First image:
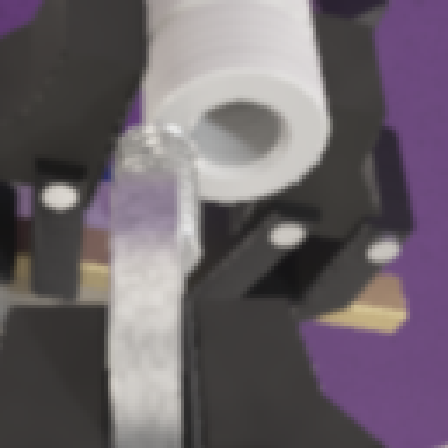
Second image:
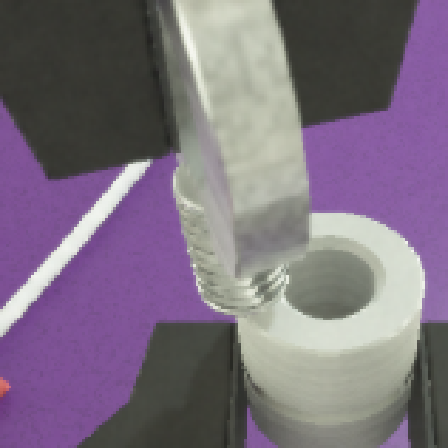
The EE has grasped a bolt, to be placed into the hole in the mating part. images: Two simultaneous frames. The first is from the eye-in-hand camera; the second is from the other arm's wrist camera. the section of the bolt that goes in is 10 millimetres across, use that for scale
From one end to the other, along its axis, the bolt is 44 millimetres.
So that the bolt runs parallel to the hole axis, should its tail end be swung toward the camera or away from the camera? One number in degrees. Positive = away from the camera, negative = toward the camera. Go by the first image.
+0.9

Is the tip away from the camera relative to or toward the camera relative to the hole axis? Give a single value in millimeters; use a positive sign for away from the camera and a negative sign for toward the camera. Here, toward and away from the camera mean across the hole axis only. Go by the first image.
-1

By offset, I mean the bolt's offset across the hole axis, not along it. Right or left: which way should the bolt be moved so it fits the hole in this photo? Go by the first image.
right

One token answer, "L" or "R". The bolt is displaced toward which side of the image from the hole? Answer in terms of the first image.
L

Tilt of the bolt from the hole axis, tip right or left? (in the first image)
right
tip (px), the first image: (156, 152)
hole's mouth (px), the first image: (236, 141)
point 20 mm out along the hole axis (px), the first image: (251, 278)
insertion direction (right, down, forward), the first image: [-0.03, -0.85, 0.53]
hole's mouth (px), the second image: (328, 276)
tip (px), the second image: (243, 283)
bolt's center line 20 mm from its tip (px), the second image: (215, 133)
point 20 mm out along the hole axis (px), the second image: (329, 130)
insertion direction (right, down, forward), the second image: [0.01, 0.58, 0.81]
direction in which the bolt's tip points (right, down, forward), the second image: [0.07, 0.57, 0.82]
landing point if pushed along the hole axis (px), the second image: (245, 294)
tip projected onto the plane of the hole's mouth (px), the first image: (155, 140)

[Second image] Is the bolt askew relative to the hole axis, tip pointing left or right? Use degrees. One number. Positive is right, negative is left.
+3.1

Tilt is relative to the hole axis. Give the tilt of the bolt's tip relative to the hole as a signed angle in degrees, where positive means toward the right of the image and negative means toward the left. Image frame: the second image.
+3.1°
